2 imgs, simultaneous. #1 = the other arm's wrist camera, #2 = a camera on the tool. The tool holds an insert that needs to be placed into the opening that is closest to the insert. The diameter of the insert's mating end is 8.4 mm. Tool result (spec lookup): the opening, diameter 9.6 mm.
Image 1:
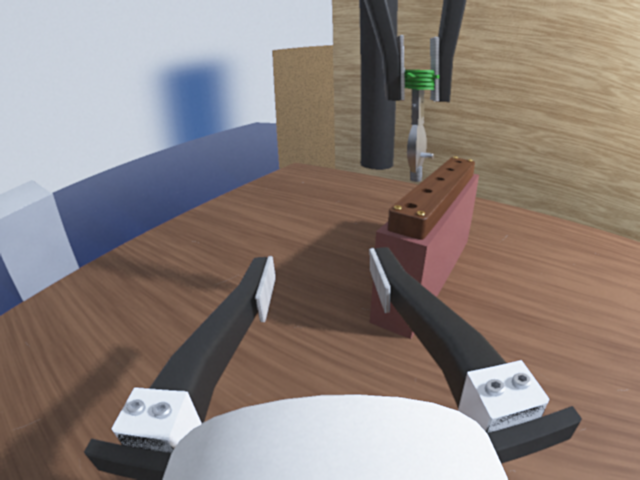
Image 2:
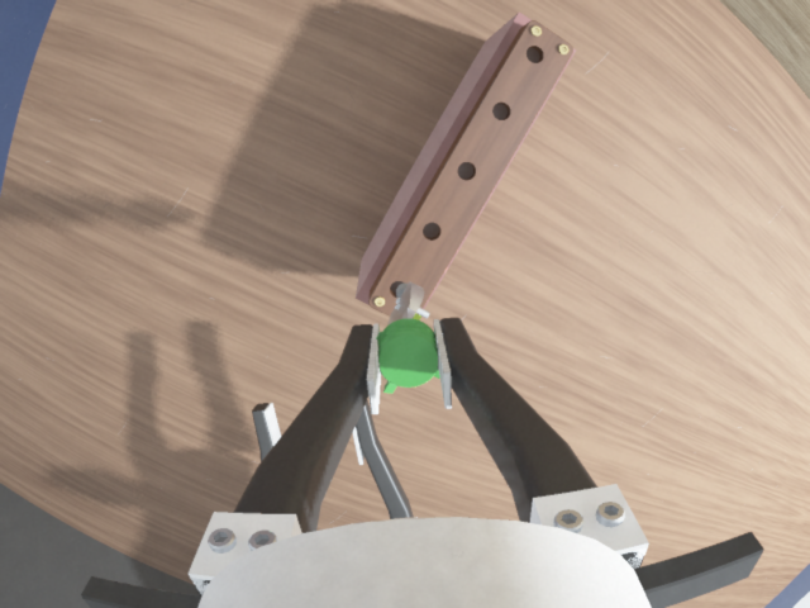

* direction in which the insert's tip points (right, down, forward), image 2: [-0.01, -0.34, 0.94]
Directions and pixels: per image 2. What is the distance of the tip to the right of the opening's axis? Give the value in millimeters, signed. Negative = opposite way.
3
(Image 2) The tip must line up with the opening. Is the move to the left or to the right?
left
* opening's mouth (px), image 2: [398, 289]
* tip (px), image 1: [415, 180]
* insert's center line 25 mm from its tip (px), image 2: [406, 308]
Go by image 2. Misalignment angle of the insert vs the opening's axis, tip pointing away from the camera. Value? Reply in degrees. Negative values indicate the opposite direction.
1
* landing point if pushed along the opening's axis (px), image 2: [403, 280]
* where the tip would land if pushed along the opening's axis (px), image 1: [413, 202]
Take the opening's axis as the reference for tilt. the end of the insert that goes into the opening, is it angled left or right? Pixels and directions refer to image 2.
right
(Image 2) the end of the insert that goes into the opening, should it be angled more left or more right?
left
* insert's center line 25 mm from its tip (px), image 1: [417, 145]
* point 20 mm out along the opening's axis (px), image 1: [413, 178]
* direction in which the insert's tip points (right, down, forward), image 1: [0.06, 0.88, 0.47]
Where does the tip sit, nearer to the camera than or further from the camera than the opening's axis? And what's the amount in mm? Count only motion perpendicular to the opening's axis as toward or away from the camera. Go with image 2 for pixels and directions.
nearer, 5 mm
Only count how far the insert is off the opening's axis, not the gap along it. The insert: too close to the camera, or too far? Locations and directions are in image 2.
Too close
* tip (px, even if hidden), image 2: [405, 290]
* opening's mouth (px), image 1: [410, 205]
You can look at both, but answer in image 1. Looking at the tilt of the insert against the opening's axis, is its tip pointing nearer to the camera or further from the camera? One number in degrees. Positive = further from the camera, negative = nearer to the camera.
0
